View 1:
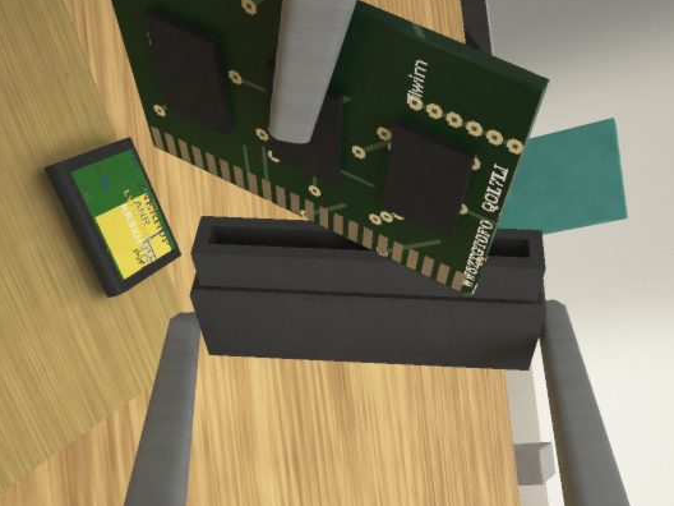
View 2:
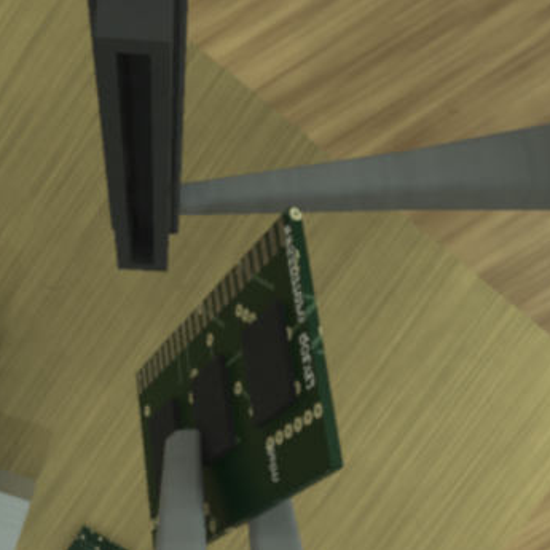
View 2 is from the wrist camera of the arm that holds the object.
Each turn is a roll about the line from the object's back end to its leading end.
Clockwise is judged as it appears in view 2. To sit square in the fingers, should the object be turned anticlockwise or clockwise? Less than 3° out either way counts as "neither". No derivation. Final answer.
anticlockwise
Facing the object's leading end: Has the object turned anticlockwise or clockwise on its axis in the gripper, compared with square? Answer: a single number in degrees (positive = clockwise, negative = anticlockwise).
-29
